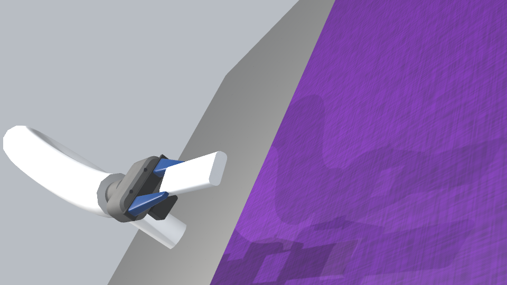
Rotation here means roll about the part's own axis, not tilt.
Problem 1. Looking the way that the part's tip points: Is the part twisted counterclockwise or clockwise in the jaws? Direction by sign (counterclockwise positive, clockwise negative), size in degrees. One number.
-15

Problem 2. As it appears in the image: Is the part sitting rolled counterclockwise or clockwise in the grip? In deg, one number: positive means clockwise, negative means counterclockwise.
-15

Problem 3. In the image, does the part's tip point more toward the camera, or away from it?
toward
